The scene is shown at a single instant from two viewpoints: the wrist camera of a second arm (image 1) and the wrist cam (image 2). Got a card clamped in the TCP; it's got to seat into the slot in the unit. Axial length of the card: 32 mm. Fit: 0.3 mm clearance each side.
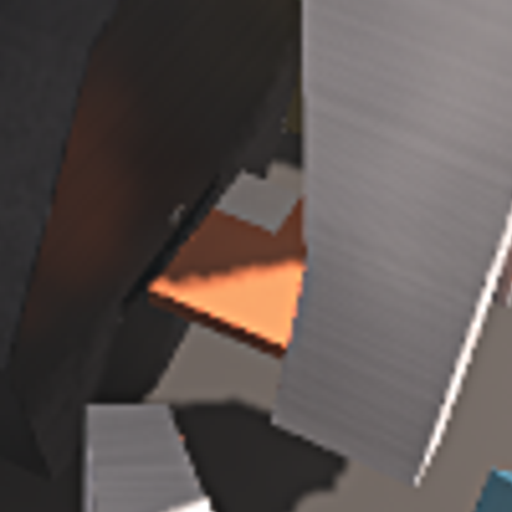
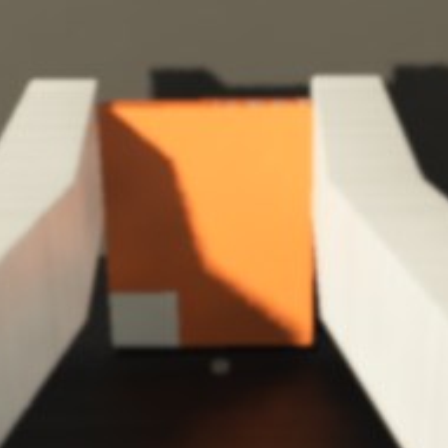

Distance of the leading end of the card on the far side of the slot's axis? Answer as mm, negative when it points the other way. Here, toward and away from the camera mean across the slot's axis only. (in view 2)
-2

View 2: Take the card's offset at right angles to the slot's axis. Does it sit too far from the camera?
No.

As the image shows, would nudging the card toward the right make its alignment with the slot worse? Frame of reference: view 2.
No

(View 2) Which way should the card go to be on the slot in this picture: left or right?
right

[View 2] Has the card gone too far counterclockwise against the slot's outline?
No

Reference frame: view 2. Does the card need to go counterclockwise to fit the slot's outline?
Yes
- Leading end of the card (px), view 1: (195, 233)
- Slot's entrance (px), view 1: (171, 244)
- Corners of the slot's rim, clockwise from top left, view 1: (218, 175), (215, 192), (120, 319), (122, 301)
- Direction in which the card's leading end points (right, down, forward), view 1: [-0.87, -0.41, 0.28]
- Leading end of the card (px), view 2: (212, 340)
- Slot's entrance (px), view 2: (219, 345)
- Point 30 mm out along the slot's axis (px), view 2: (214, 130)
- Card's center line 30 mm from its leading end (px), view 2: (205, 120)
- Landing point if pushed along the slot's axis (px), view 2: (212, 356)
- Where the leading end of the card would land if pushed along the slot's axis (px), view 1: (177, 225)
